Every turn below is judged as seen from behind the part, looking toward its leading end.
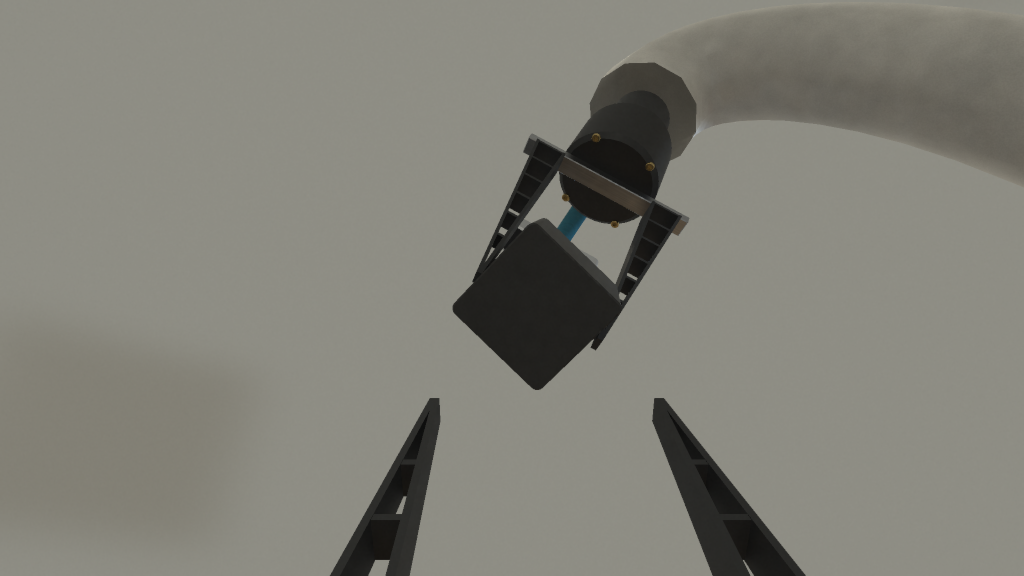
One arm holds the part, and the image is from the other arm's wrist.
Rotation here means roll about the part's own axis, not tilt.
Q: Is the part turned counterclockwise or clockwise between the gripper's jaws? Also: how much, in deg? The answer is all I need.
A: 15.3° counterclockwise
